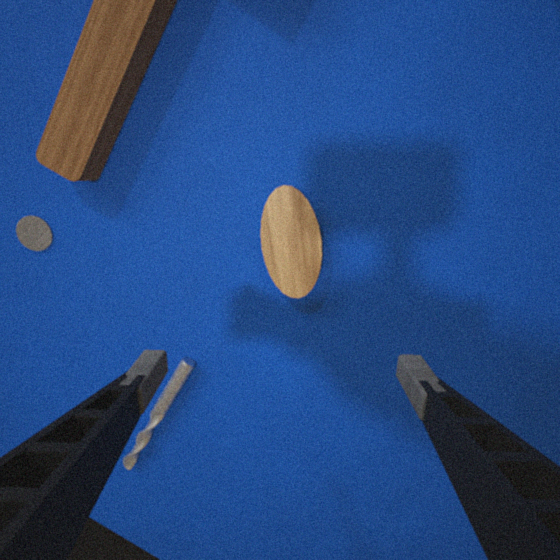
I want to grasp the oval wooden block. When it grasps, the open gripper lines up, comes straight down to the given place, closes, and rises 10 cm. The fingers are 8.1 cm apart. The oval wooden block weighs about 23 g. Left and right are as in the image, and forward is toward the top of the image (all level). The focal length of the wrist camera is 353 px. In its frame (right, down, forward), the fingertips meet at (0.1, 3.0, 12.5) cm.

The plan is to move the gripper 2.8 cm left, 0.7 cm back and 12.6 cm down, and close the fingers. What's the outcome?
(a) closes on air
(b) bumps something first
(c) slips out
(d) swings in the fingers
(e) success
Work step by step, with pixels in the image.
Open fingertips: (186, 278) and (301, 280)
Their height above the table: 1.3 cm
Way in: a finger hits the oval wooden block at (302, 285).
Answer: b

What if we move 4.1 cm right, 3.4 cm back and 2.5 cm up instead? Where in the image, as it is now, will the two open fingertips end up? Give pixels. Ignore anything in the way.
(281, 499) and (541, 505)

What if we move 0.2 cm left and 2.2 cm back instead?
(167, 413) and (384, 418)

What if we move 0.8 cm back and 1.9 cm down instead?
(184, 355) and (380, 358)

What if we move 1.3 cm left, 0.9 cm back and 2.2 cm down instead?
(156, 352) and (348, 356)
